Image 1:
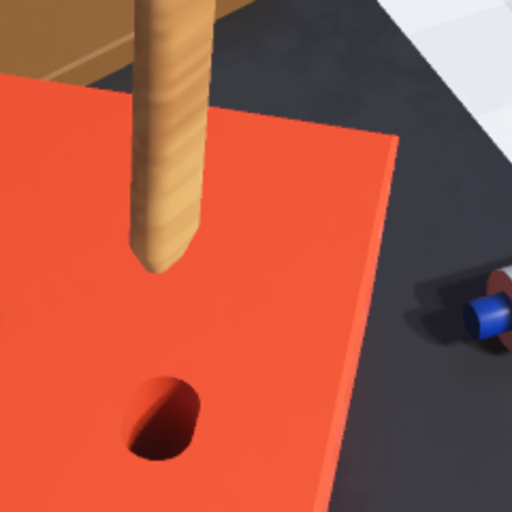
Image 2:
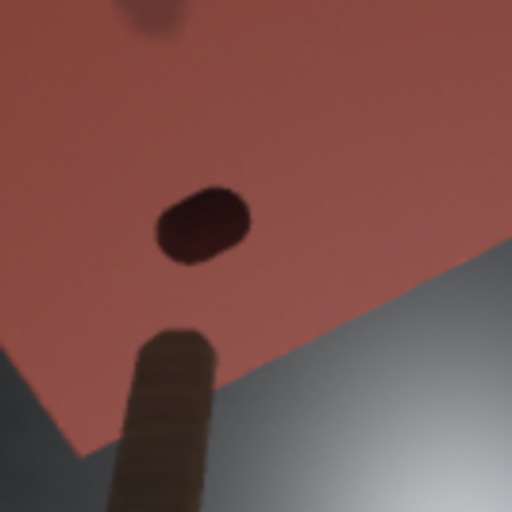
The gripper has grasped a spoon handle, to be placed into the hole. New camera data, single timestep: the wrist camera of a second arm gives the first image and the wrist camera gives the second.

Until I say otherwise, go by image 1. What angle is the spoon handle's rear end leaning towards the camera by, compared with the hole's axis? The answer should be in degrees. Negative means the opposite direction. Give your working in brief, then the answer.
If it were straight, the spoon handle would be seen about 41° from end-on
It's seen about 41° from end-on
Its rear end leans 41 - 41 = 0°
Answer: 0

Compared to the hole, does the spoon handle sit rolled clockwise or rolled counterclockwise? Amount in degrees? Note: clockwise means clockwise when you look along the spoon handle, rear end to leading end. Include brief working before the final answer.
Across its leading end, its midline runs from [153, 250] to [173, 264]
Matched to the hole, that would run from [150, 254] to [175, 259]
So it's rolled about 29° clockwise
Answer: clockwise, 29°

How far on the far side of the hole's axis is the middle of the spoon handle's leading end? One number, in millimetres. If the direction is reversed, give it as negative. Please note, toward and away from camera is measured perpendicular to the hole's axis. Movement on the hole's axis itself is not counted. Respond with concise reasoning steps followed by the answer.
Image 1: leading end at [163, 257], hole at [160, 417]
Image 2: leading end at [180, 340], hole at [203, 226]
Let g be the gap along the axis, d the offset away from image 1's camera, and s the offset to the right in image 1
s ≈ 0.0 mm
In image 1 it looks 17.6 mm out along the axis: 0.58 g + 0.81 d = 17.6
In image 2 it looks 13.0 mm out along the axis: 0.41 g - 0.72 d + 0.55 s = 13.0
Solving: g = 30.9 mm, d = -0.4 mm
Answer: -0.4
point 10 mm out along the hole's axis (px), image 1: [161, 369]
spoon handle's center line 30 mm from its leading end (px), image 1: [173, 48]
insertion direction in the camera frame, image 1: [0.02, 0.52, 0.85]
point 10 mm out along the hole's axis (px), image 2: [197, 259]
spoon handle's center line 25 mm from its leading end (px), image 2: [160, 466]
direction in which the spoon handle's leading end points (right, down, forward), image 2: [-0.02, -0.33, 0.94]
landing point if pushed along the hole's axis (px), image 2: [201, 228]
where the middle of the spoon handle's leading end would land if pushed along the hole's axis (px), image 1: [160, 420]
